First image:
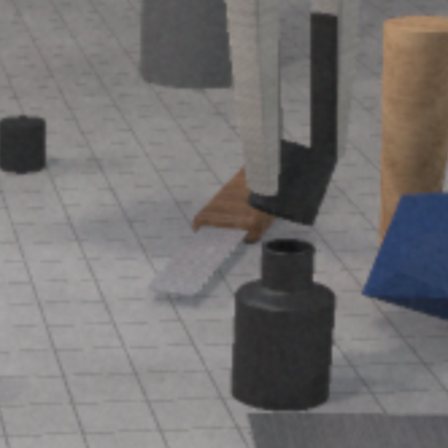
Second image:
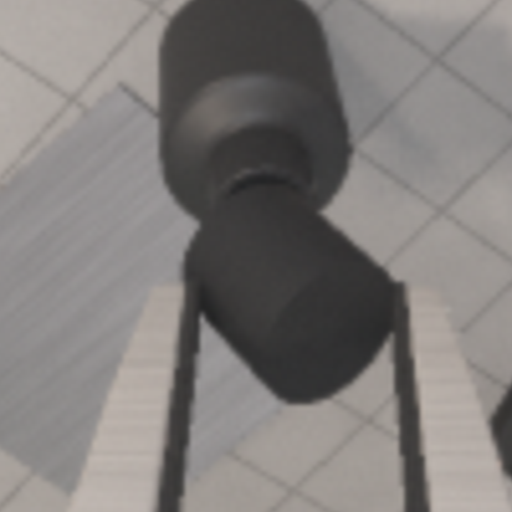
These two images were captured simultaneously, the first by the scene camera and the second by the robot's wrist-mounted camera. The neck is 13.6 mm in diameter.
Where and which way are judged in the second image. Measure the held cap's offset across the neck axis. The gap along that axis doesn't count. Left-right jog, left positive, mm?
-2.7 mm
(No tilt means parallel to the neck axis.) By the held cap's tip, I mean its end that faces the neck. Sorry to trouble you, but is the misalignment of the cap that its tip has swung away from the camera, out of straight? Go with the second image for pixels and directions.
No
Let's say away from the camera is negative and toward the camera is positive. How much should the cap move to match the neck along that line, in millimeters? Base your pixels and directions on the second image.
-1.7 mm
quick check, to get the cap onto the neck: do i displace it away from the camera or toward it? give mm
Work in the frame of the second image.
away from the camera, 1.7 mm
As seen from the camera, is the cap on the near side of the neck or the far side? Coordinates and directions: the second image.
near
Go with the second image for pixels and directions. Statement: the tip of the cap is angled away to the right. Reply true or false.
false
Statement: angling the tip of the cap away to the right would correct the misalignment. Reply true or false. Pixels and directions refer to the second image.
true
